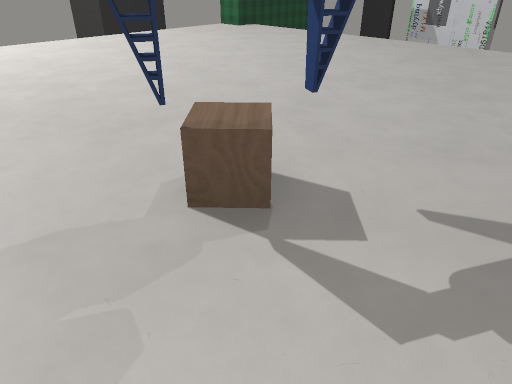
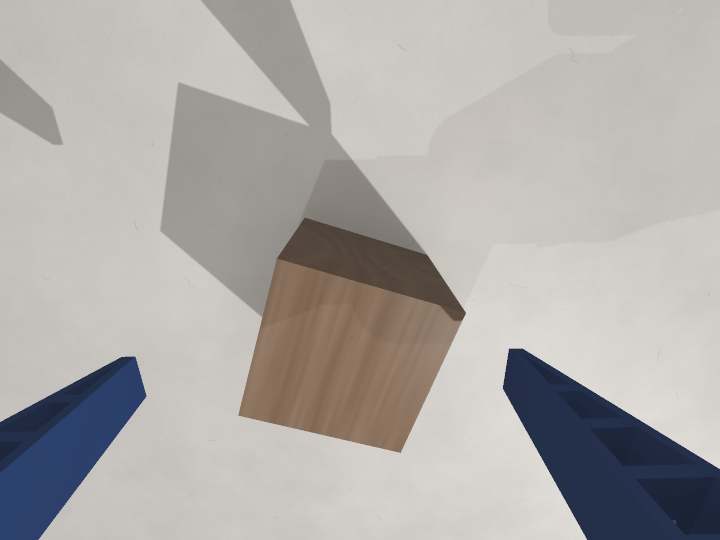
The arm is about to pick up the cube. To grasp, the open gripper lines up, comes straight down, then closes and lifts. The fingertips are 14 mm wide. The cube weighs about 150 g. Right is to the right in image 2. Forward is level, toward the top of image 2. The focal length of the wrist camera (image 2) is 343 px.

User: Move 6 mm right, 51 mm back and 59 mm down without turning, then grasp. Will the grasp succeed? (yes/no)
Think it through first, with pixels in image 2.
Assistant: Open fingertips: (243, 386) and (453, 381)
Their height above the table: 20 mm
Way in: clear.
The fingers overlap it by 43 mm from their tips.
They only catch its edge, so the first finger pushes it aside.
Answer: no
